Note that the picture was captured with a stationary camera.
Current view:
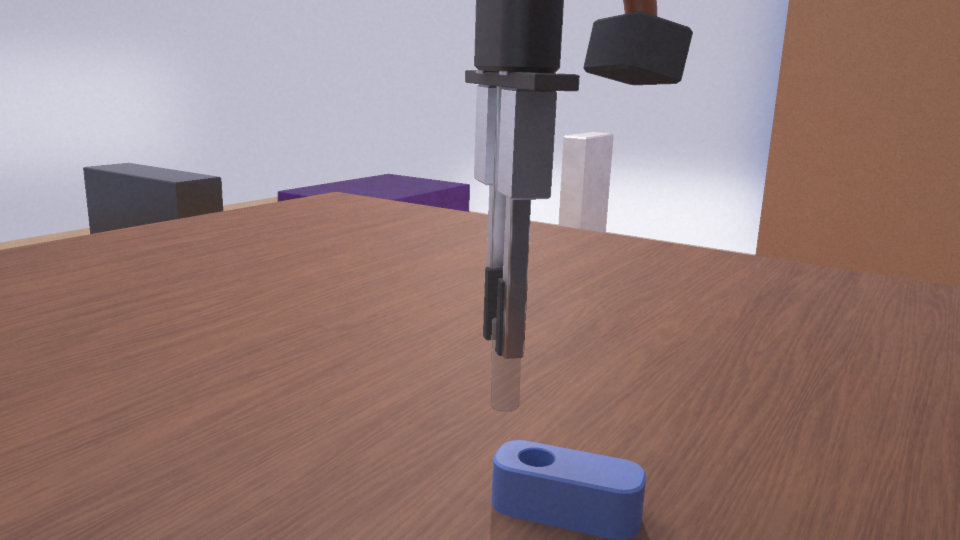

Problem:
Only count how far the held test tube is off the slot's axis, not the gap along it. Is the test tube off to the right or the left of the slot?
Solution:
It's off to the left.
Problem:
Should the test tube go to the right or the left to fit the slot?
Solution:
It should go to the right.
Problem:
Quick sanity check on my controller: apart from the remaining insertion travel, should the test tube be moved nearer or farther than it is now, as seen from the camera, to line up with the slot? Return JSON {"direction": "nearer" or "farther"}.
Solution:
{"direction": "nearer"}
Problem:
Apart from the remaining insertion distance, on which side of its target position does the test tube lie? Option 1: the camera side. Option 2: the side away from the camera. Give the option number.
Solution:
2
